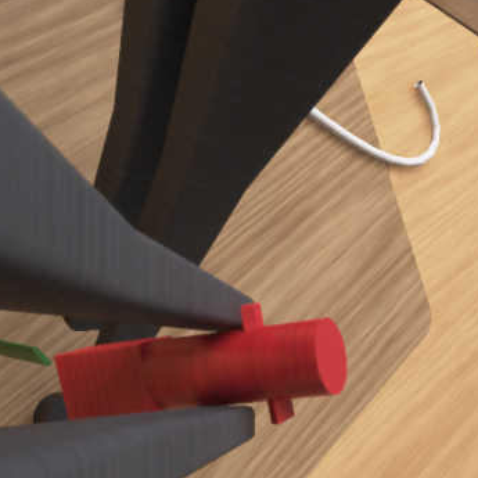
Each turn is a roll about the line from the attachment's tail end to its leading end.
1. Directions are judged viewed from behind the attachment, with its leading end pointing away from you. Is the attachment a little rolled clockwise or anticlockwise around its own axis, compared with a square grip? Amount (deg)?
12 degrees anticlockwise
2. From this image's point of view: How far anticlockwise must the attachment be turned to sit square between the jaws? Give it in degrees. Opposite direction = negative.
-12
